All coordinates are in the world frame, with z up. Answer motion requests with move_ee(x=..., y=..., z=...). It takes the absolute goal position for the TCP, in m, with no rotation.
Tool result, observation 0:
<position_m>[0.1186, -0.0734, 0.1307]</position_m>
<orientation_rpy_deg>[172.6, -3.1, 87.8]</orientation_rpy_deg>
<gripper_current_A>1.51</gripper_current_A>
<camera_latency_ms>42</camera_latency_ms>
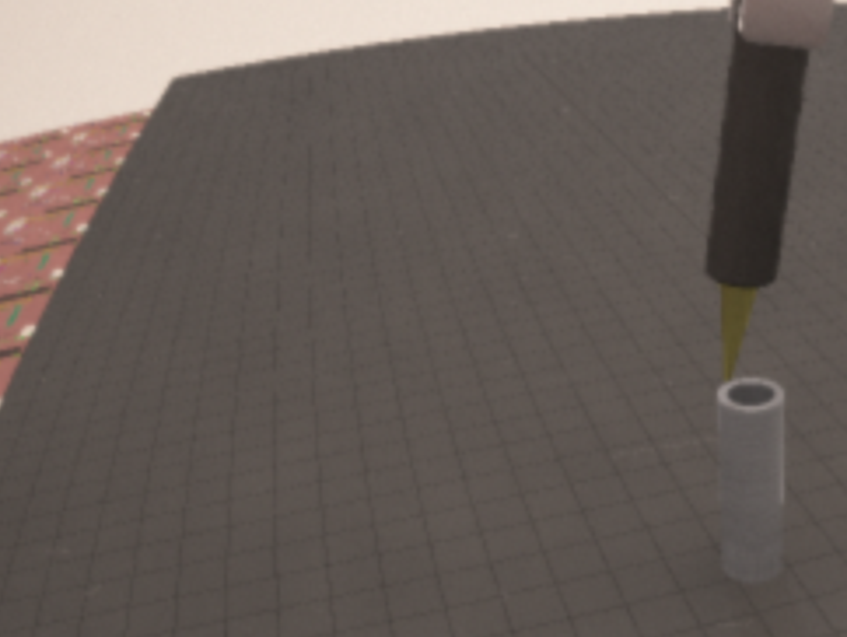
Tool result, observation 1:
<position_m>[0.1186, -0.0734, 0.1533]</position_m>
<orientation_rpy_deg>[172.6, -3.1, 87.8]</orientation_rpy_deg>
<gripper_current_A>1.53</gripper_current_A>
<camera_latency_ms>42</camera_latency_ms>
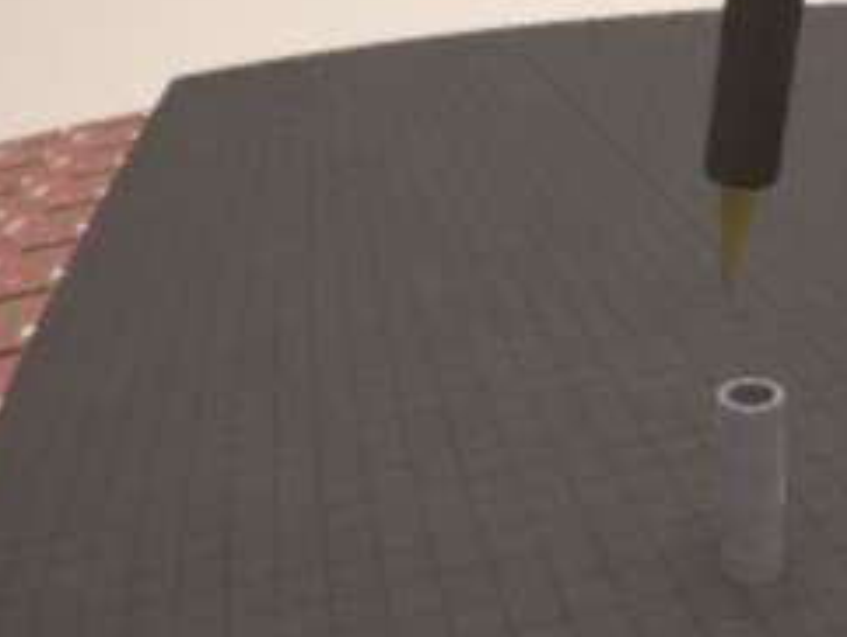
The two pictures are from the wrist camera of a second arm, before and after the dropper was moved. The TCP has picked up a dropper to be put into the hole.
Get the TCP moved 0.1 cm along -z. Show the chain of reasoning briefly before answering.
Now at [0.1186, -0.0734, 0.1533]
Move by [0.0000, 0.0000, -0.0010]
x: 0.1186 + 0.0000 = 0.1186
y: -0.0734 + 0.0000 = -0.0734
z: 0.1533 - 0.0010 = 0.1523
=> move_ee(x=0.1186, y=-0.0734, z=0.1523)
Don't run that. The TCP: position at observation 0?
[0.1186, -0.0734, 0.1307]
